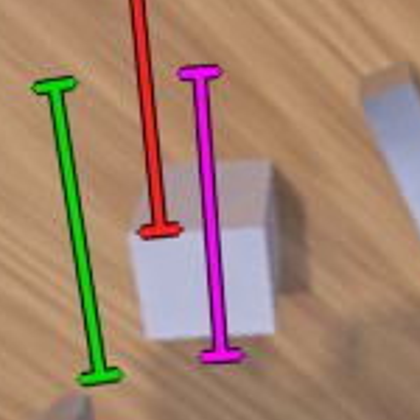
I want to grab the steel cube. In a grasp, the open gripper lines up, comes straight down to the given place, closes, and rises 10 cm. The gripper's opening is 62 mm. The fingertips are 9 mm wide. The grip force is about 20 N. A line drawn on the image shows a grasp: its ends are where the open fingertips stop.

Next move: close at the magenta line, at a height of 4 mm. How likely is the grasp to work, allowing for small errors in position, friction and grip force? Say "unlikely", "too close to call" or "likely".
likely
